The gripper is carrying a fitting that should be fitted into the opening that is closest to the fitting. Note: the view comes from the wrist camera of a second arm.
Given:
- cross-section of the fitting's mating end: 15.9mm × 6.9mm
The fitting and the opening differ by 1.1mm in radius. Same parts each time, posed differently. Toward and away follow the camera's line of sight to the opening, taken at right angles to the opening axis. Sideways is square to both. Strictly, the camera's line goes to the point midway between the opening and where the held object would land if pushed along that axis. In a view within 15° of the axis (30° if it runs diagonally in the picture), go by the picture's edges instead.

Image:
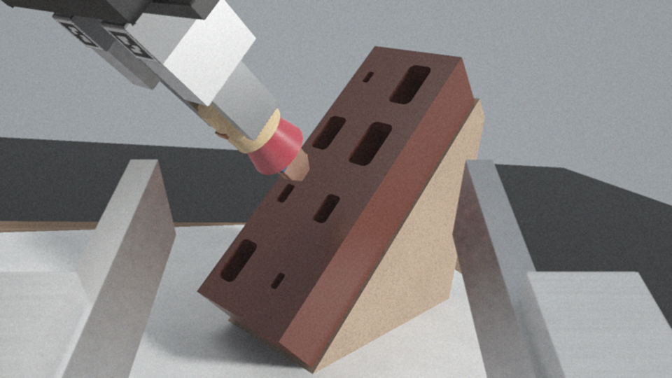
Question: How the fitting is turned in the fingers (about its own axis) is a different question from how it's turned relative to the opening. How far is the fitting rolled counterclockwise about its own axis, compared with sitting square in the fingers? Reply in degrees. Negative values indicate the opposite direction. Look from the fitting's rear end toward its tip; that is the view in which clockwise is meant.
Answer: 0

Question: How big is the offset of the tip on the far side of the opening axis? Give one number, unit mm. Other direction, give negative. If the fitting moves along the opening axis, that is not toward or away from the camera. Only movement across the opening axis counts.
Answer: 6.4

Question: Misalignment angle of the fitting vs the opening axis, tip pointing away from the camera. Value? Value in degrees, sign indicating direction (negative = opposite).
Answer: 0
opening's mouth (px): (326, 208)
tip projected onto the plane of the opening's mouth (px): (322, 200)
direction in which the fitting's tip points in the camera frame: [0.47, 0.49, 0.73]

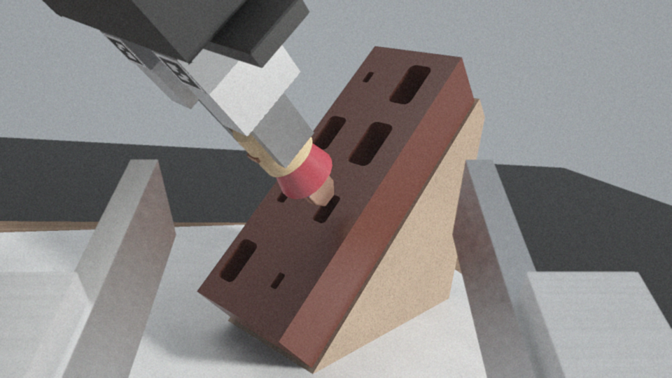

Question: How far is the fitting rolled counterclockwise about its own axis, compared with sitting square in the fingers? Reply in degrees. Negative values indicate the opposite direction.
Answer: 0

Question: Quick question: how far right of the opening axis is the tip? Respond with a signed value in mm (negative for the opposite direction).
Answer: 3.3

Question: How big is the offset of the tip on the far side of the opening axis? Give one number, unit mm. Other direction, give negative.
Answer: -5.9

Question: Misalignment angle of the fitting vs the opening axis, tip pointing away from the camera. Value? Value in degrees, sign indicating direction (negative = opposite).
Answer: 0
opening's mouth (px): (326, 208)
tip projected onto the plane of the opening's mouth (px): (336, 211)
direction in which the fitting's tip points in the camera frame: [0.42, 0.53, 0.73]

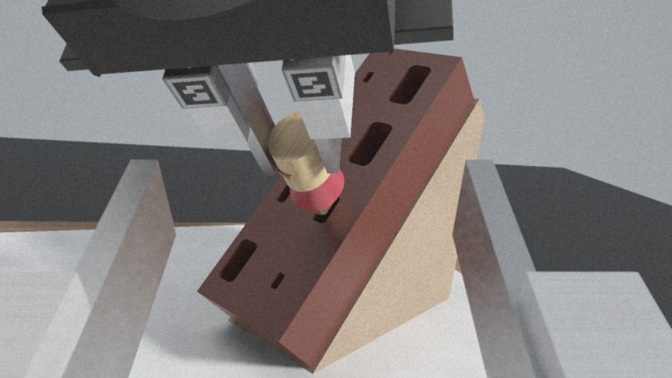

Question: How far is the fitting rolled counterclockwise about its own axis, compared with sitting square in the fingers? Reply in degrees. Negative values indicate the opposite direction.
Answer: -29

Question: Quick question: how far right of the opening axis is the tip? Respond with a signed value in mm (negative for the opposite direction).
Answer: 0.2

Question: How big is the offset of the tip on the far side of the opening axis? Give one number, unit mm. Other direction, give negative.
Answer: -0.4

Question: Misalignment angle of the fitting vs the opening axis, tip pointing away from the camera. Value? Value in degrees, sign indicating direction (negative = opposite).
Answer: 13
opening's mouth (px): (326, 208)
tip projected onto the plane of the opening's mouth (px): (326, 208)
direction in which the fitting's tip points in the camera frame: [0.18, 0.49, 0.85]

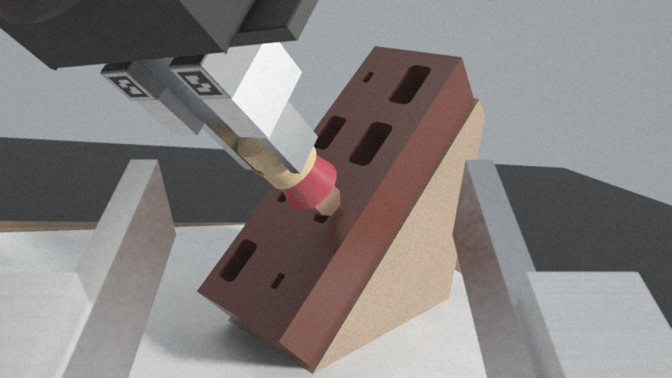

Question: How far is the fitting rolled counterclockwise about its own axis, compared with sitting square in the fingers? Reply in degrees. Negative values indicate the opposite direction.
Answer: -21

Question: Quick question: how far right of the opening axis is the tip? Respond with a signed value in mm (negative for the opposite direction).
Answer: 3.1

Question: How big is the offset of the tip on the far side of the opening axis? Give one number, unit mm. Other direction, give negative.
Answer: -6.3
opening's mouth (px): (326, 208)
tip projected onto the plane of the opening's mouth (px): (336, 212)
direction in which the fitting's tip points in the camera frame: [0.47, 0.52, 0.72]

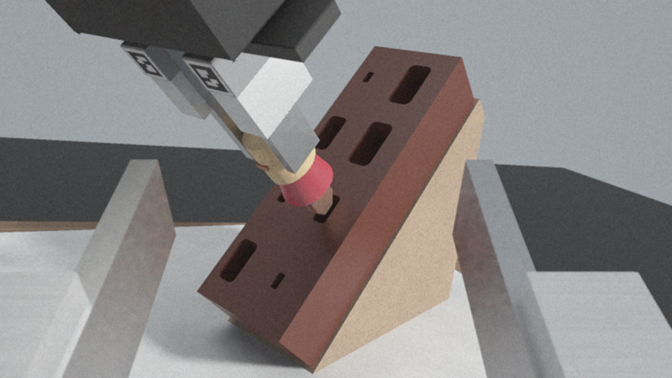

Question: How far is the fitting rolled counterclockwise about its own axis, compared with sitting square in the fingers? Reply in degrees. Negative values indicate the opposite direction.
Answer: 0

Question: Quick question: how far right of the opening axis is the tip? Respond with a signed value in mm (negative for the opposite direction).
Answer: 0.0

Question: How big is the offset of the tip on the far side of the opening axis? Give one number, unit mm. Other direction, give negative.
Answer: 0.0

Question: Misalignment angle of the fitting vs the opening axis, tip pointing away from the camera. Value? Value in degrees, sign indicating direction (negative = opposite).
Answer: 0
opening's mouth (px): (326, 208)
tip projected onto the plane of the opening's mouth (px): (326, 208)
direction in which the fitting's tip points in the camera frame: [0.38, 0.57, 0.73]

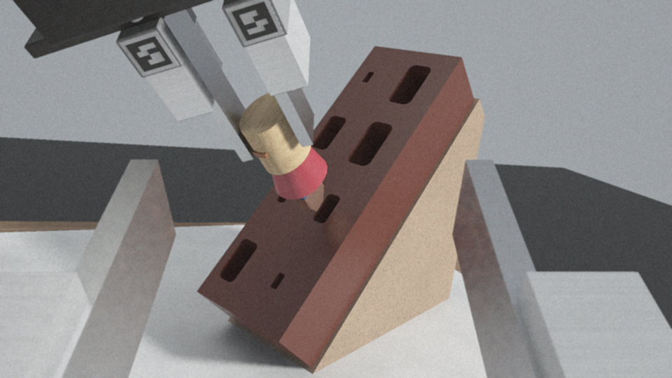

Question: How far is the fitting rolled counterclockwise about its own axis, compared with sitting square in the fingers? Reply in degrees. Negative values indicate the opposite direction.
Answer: -29

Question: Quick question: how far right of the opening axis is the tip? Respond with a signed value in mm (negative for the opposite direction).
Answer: -2.9

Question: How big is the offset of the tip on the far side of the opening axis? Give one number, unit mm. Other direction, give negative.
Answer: -1.6

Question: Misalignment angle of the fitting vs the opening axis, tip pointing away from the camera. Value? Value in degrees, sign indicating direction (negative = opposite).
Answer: -1
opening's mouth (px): (326, 208)
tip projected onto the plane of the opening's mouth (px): (323, 213)
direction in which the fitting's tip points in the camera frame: [0.32, 0.62, 0.71]

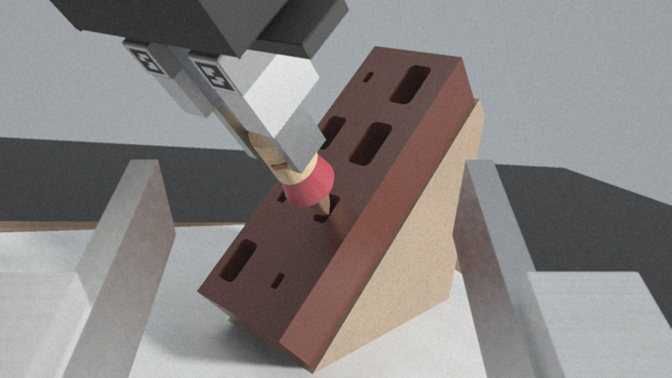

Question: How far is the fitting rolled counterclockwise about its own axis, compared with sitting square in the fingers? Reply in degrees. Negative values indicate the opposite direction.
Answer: 31

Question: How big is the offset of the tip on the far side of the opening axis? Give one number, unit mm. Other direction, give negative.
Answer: -1.8

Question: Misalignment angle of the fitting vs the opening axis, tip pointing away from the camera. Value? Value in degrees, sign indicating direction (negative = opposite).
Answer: 1
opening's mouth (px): (326, 208)
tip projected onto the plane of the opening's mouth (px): (327, 210)
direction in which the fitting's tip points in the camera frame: [0.34, 0.57, 0.74]

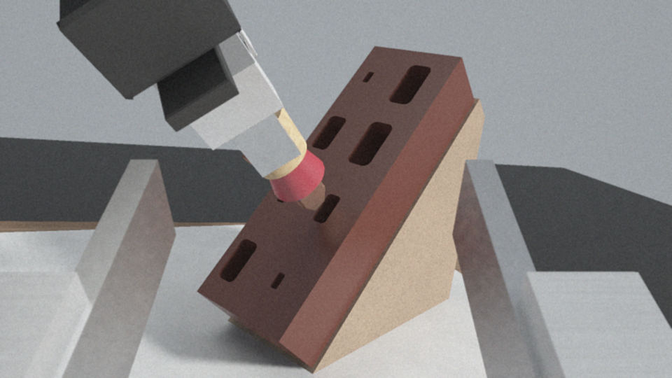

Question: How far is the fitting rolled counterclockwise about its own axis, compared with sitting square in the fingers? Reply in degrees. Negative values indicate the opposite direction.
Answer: 23

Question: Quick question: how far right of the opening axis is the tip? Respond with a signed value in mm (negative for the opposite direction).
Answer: -2.3

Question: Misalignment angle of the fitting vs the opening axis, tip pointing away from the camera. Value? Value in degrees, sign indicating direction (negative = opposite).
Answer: 0
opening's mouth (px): (326, 208)
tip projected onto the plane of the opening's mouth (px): (322, 209)
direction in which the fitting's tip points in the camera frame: [0.38, 0.57, 0.73]
